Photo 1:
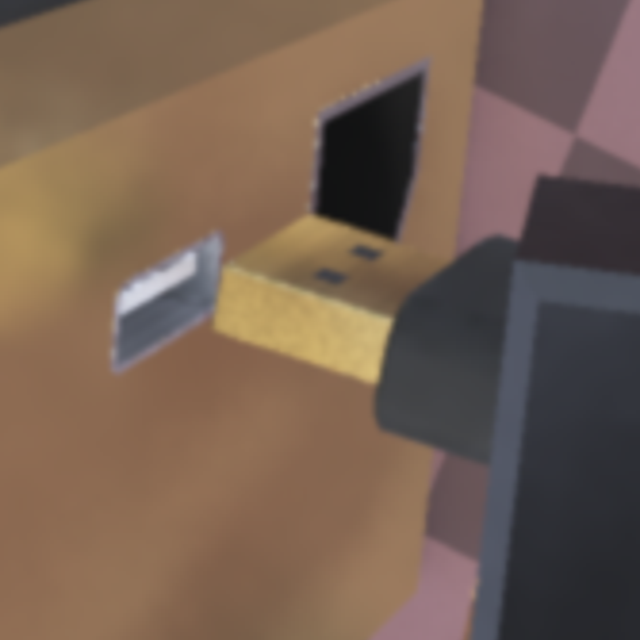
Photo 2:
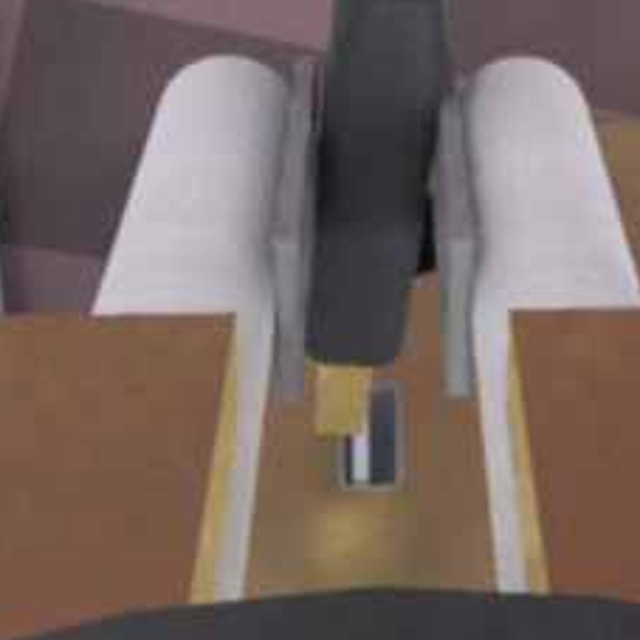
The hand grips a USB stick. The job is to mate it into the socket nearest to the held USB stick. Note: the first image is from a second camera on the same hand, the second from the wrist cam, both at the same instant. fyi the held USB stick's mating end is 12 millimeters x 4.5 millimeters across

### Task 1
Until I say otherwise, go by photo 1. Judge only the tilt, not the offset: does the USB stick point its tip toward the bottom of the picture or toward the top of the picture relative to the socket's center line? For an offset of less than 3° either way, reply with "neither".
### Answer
up

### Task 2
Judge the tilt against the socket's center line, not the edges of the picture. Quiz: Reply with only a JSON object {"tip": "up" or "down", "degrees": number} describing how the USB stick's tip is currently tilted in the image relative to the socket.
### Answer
{"tip": "up", "degrees": 4.9}

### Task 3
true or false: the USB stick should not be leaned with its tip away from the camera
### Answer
false

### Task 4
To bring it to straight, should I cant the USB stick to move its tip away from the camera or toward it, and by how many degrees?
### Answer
Tip away from the camera, 2.9°
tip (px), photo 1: (259, 269)
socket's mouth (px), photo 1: (169, 299)
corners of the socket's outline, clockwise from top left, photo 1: (119, 291), (220, 235), (214, 307), (114, 368)
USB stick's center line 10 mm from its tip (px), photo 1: (405, 317)
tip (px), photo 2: (340, 388)
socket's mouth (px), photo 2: (370, 434)
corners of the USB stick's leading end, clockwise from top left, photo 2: (319, 343), (364, 345), (362, 437), (315, 434)
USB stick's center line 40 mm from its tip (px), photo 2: (384, 64)
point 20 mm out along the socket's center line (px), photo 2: (371, 289)
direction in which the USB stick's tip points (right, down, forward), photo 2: [-0.17, 0.83, 0.54]
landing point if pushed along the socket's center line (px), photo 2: (340, 425)
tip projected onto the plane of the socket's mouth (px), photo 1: (182, 251)

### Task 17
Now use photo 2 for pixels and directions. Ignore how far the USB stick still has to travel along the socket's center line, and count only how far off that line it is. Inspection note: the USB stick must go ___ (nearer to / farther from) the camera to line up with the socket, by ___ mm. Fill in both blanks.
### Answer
Nearer to, 1 mm

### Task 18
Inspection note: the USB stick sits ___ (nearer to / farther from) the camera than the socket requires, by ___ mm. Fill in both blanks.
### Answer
Farther from, 1 mm
